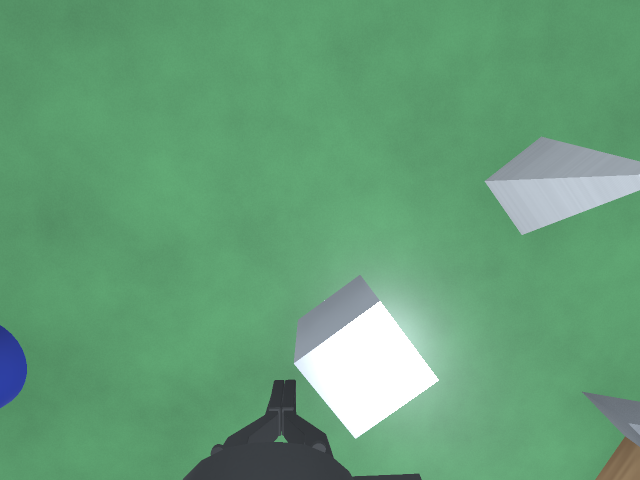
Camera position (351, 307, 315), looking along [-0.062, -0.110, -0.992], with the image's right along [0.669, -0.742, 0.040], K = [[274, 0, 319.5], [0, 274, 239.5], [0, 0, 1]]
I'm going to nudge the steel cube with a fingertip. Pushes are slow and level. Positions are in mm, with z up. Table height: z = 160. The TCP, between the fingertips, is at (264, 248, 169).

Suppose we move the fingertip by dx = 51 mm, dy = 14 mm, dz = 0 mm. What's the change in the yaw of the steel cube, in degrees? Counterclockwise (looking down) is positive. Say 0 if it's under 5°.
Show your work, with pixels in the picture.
The push goes from (285, 392) to (327, 311).
In the picture, it goes mostly up.
The center of mass is at (358, 345). Projected to the push's height, it's at (353, 333).
The push's line passes left of the center of mass.
Pushing up, left of the center of mass, turns it clockwise.
Answer: -36
